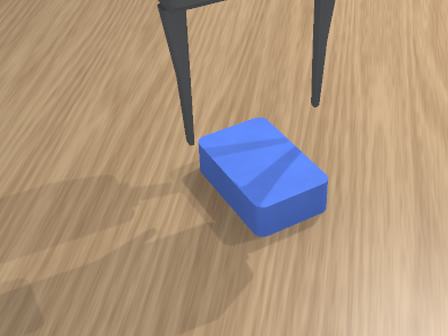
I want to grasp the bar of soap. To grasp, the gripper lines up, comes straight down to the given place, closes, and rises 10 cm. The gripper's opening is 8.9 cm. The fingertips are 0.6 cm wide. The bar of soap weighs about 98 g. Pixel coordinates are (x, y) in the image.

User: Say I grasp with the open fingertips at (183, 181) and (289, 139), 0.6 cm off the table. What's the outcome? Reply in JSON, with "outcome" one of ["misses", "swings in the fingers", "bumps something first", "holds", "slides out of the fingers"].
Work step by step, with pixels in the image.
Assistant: Way in: clear.
The fingers overlap it by 1.9 cm from their tips.
Width at the pads: 5.5 cm
Once gripped, the pads press on it head-on.
Weight: about 98 g
Center of mass: (260, 173), 2.9 cm horizontally from the middle of where it's gripped
The pads can hold that.
Answer: {"outcome": "holds"}
